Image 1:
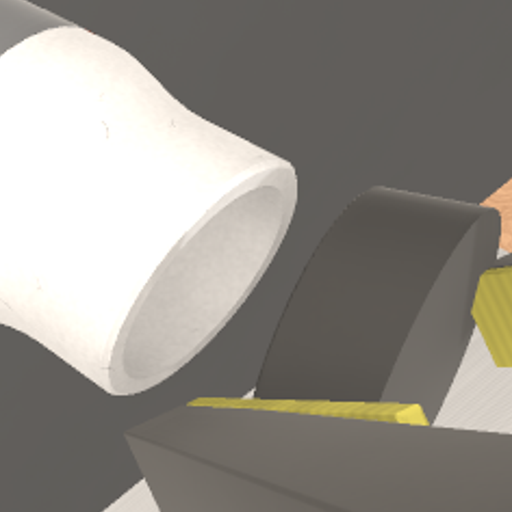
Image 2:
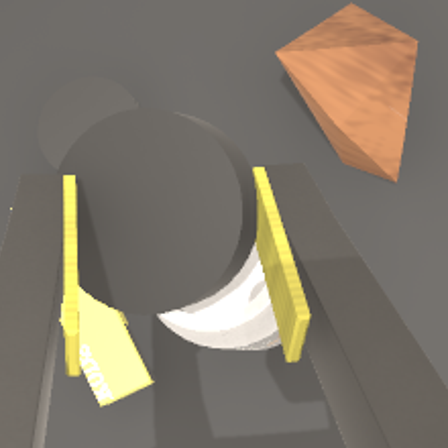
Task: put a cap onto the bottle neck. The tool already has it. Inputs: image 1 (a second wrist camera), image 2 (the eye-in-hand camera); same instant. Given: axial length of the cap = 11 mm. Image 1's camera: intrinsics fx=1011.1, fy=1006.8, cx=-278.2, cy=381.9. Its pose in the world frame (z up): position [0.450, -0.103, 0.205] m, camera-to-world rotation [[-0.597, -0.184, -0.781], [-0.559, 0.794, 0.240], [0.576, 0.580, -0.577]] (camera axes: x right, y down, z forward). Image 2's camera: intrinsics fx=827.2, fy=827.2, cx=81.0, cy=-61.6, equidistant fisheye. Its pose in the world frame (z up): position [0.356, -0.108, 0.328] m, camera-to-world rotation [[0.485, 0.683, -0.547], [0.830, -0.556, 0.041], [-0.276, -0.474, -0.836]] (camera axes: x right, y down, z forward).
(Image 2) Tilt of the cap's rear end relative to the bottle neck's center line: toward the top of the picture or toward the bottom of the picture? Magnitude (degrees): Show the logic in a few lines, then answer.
Leading end at x=165, y=210
10 mm back along its center line: x=143, y=211
If it were straight, that would be at x=154, y=201
The difference has a component of 9.4 px toward the bottom of the picture
At about 5.45 px/mm, that's 9.4 / 5.45 = 1.7 mm
Its rear end leans asin(1.7 / 10) = 10° that way, so its leading end points toward the top of the picture
Final answer: down, 10°
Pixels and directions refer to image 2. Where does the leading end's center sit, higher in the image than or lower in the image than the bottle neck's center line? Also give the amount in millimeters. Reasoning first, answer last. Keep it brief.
Leading end at x=165, y=210, bottle neck at x=209, y=251
Gap along the axis ≈ 11.6 mm
Pushed straight on, it lands at x=175, y=220
Its miss has a component of 33.5 px toward the top of the picture
Scale that way ≈ 4.85 px/mm
Offset = 33.5 / 4.85 = 6.9 mm
Final answer: higher, 6.9 mm
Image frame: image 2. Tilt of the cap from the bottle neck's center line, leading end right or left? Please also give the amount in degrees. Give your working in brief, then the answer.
Leading end at x=165, y=210
10 mm back along its center line: x=143, y=211
If it were straight, that would be at x=154, y=201
The difference has a component of 11.9 px left
At about 5.54 px/mm, that's 11.9 / 5.54 = 2.1 mm
Its rear end leans asin(2.1 / 10) = 12° that way, so its leading end points right
Final answer: right, 12°
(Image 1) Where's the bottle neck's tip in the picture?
x=203, y=287
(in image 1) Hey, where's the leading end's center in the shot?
x=318, y=344
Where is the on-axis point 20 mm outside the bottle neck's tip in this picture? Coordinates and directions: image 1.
x=364, y=387
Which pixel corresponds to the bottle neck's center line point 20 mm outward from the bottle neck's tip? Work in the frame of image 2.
x=194, y=237
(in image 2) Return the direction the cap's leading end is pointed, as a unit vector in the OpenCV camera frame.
[0.47, 0.28, 0.84]
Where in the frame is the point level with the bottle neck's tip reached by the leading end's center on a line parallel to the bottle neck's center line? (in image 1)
x=232, y=292
